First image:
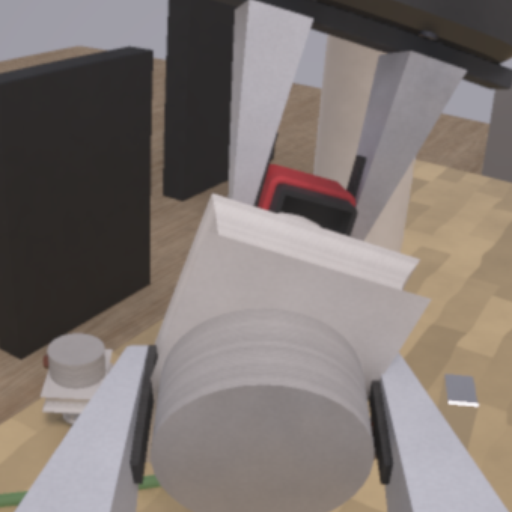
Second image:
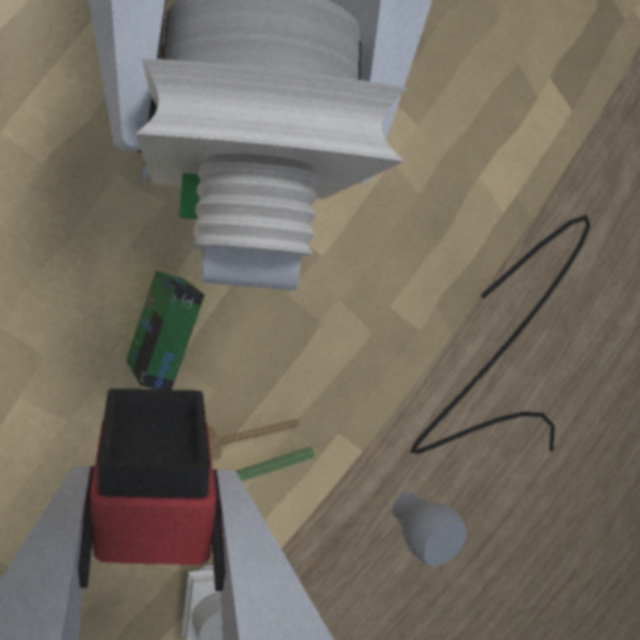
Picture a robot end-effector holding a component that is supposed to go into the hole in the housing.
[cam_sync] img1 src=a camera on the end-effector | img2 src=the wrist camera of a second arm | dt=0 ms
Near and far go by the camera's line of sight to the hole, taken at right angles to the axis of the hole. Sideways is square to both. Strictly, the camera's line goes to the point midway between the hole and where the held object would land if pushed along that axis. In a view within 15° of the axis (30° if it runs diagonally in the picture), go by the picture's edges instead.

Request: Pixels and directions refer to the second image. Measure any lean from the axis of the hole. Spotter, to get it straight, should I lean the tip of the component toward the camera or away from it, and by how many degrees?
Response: Away from the camera, 18°
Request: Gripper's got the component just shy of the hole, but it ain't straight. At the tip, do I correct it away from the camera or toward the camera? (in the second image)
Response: Away
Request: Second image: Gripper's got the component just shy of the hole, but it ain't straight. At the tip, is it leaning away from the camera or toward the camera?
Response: Toward
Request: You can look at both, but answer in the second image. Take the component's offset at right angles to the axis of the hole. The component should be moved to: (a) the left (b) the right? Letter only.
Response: a
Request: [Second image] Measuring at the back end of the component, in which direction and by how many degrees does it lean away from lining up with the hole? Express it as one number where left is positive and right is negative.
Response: -2°
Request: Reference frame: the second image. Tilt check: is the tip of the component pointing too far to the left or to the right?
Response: left
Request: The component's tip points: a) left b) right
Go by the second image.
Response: a
